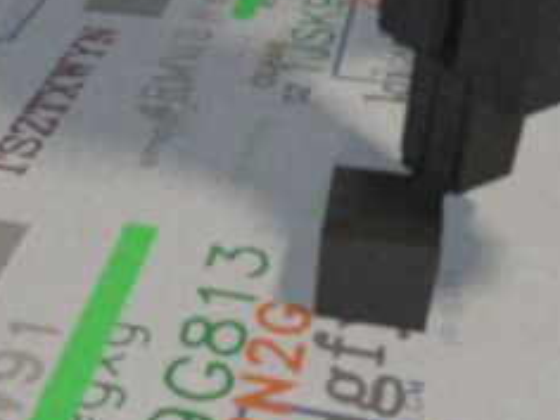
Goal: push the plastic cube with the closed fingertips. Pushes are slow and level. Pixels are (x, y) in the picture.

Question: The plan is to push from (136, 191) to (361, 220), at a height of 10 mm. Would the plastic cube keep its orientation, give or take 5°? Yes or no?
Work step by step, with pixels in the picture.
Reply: In the picture, it goes mostly right.
The center of mass is at (378, 247).
The push's line passes above the center of mass.
Pushing right, above the center of mass, turns it clockwise.
Answer: No
